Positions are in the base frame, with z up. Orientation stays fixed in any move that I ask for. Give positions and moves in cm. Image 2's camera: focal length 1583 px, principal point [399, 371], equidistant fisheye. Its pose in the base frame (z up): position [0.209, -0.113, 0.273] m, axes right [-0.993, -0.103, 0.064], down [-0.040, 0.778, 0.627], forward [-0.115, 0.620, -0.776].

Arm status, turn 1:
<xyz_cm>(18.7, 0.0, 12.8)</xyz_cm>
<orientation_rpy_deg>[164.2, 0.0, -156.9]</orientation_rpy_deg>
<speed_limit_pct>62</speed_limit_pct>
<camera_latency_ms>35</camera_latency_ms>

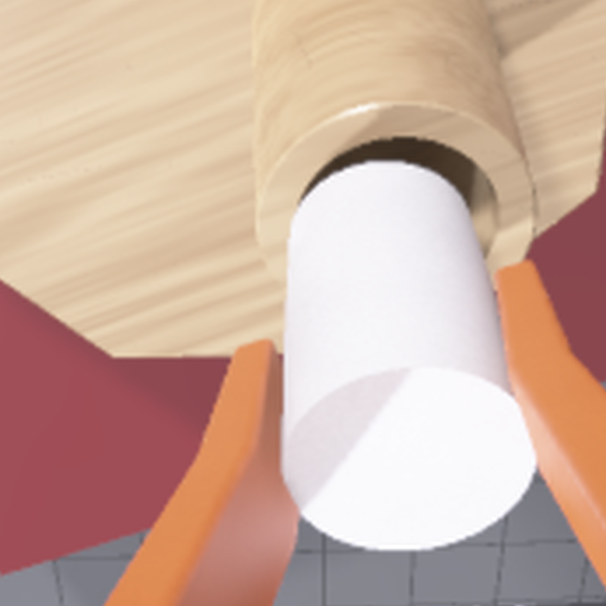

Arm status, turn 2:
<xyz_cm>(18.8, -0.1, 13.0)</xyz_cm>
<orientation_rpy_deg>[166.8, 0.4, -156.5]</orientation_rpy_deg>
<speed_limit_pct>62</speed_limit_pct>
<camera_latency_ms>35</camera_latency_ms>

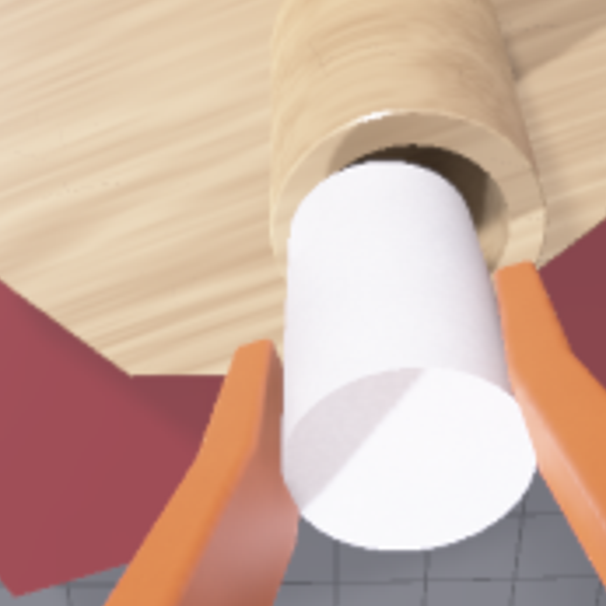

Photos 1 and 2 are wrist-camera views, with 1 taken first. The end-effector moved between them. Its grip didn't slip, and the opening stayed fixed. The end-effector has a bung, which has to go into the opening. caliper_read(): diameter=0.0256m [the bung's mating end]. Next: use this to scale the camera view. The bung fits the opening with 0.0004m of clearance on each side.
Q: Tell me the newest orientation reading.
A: [166.8, 0.4, -156.5]
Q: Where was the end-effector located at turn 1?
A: (18.7, 0.0, 12.8)
